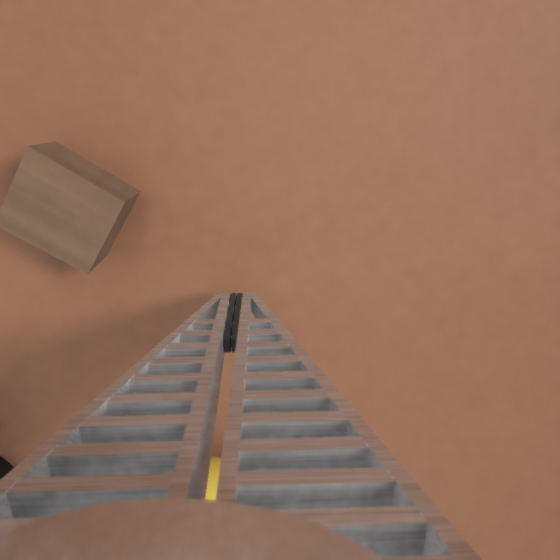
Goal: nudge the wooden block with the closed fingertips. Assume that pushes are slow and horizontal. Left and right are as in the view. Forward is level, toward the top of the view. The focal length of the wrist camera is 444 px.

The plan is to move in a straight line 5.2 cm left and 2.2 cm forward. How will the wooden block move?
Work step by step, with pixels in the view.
The push goes from (236, 298) to (79, 240).
In the view, it goes mostly left.
The center of mass is at (71, 207).
The push's line passes below the center of mass.
Pushing left, below the center of mass, turns it clockwise.
Answer: It slides, and turns clockwise by about 40° (seen from above).

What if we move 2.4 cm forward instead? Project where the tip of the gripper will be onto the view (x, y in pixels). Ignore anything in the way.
(234, 234)

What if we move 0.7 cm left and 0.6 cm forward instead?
(216, 284)
